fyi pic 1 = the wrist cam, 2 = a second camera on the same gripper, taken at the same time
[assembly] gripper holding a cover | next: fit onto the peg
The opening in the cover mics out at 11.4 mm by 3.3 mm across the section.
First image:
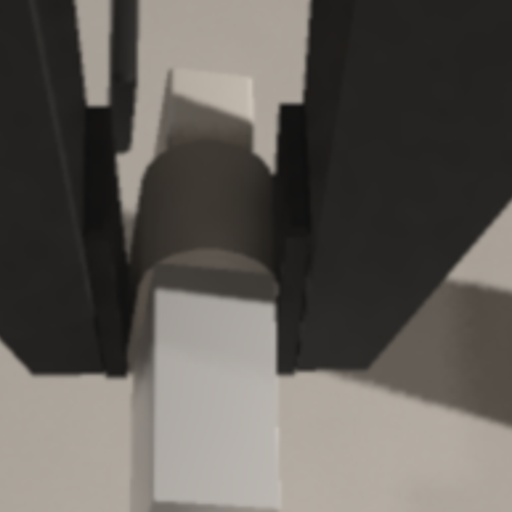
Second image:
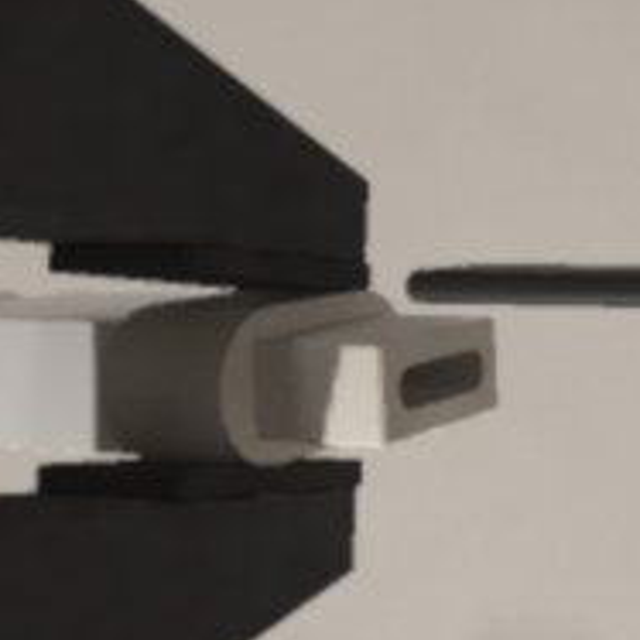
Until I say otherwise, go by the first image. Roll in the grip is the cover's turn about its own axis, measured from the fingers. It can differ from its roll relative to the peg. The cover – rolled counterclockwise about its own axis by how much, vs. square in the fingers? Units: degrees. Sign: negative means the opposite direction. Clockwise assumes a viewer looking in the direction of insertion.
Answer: -9.5
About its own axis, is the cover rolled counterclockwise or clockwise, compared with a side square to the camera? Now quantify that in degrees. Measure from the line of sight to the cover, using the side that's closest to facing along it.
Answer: 8.9° clockwise
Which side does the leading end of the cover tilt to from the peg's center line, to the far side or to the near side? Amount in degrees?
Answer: 0.0°
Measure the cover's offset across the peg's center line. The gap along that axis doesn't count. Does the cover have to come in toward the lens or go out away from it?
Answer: in
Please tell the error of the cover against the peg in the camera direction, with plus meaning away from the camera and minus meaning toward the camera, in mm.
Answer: +1.1 mm
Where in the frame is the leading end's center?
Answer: (197, 133)
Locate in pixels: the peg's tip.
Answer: (121, 119)
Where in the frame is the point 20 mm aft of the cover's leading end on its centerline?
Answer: (198, 314)
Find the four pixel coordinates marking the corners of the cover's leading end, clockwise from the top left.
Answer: (168, 64), (253, 75), (223, 193), (148, 185)
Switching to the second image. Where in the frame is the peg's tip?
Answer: (441, 282)
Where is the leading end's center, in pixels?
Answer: (443, 378)
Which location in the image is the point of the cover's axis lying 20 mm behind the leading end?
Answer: (223, 370)
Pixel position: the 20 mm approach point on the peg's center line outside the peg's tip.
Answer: (220, 279)
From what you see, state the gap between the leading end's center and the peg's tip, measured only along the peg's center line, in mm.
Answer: 0.3
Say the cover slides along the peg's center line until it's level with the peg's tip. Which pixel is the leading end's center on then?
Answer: (447, 378)
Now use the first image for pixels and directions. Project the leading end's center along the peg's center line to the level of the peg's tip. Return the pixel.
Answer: (197, 130)
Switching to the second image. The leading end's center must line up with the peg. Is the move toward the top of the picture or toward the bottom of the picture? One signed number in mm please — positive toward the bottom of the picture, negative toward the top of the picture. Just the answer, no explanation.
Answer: -7.1
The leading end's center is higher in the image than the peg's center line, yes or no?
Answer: no
